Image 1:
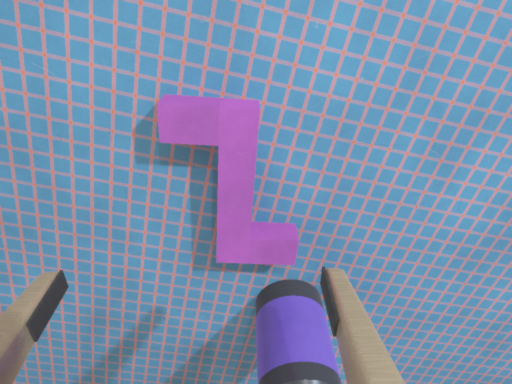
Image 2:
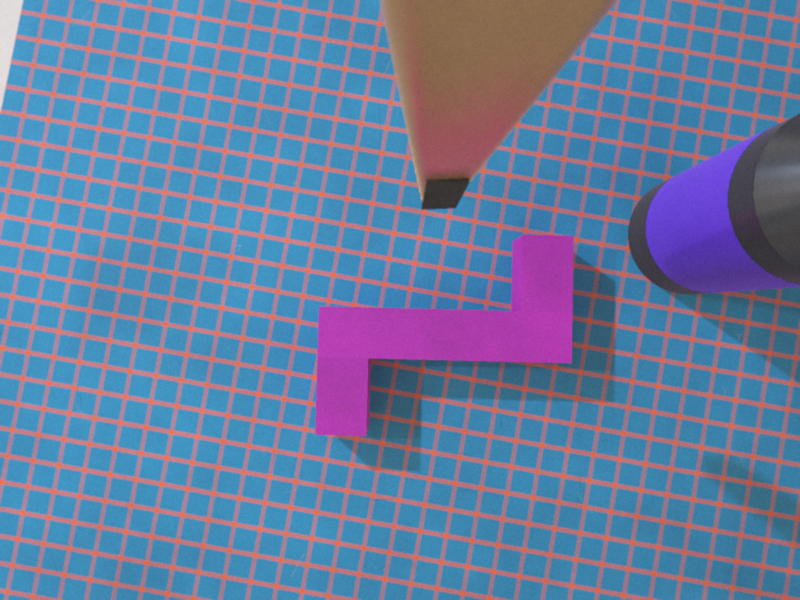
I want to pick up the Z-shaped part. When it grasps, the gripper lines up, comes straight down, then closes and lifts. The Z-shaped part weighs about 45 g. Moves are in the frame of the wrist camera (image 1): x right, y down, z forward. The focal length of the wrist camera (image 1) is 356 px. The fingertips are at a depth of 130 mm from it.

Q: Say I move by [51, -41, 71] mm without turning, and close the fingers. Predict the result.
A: A finger hits the Z-shaped part on the way in.

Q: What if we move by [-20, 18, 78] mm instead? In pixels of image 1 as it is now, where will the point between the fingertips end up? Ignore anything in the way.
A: [183, 275]

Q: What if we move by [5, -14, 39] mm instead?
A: [219, 227]
